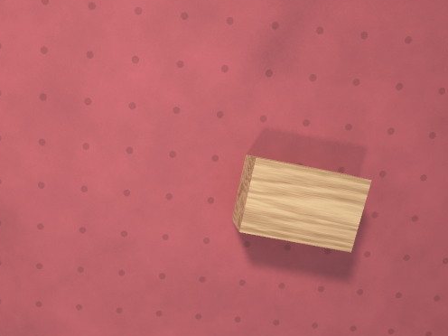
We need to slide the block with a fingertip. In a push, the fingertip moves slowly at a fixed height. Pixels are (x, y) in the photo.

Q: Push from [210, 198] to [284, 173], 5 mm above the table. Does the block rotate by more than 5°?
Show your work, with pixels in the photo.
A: In the photo, it goes mostly right.
The center of mass is at [296, 201]. Projected to the push's height, it's at [290, 197].
The push's line passes above the center of mass.
Pushing right, above the center of mass, turns it clockwise.
Answer: Yes.
